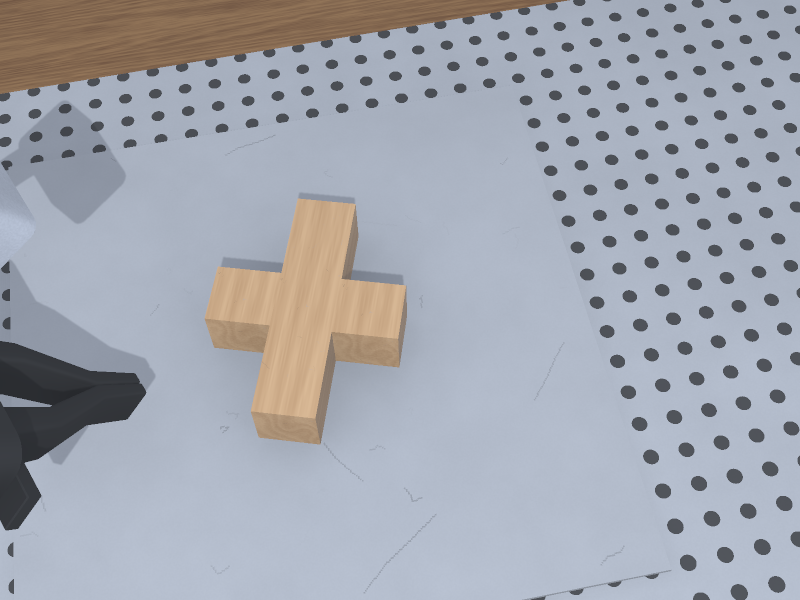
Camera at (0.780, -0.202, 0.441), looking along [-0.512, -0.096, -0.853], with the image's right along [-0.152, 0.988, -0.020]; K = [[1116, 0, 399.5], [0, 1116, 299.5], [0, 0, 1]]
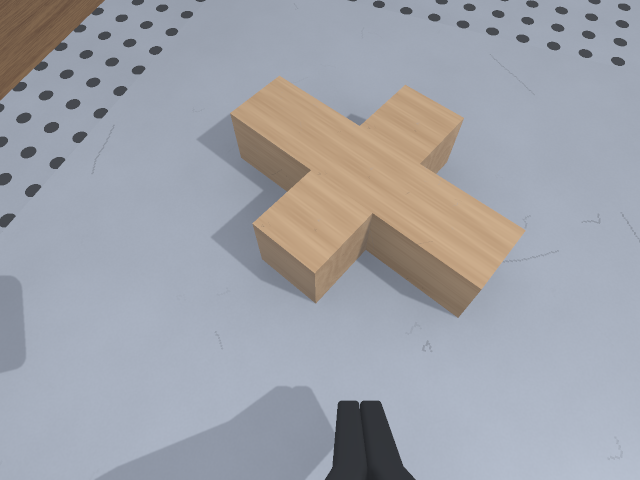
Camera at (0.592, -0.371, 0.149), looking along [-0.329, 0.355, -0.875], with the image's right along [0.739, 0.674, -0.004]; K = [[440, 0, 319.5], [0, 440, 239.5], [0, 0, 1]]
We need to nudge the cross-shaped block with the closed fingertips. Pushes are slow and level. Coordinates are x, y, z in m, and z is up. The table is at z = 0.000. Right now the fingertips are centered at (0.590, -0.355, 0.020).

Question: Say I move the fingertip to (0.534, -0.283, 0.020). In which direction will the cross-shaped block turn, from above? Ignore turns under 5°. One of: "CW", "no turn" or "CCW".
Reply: no turn

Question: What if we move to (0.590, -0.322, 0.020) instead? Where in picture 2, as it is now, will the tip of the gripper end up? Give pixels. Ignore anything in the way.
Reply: (430, 340)

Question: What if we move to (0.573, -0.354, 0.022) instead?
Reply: (315, 381)

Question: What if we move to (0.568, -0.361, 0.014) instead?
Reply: (285, 392)
